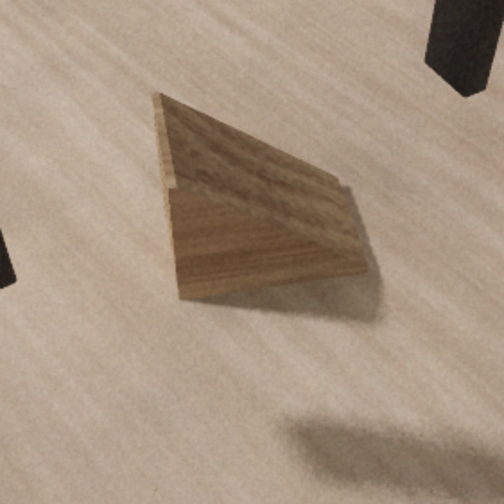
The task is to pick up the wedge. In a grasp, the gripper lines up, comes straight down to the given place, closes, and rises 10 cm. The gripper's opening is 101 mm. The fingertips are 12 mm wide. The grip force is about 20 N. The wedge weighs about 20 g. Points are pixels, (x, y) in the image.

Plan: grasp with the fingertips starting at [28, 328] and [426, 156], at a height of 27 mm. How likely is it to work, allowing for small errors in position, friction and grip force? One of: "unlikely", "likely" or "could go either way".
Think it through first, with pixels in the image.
Way in: clear.
The fingers overlap it by 5 mm from their tips.
They meet a corner or a slope.
That's too steep for friction to hold.
Answer: unlikely
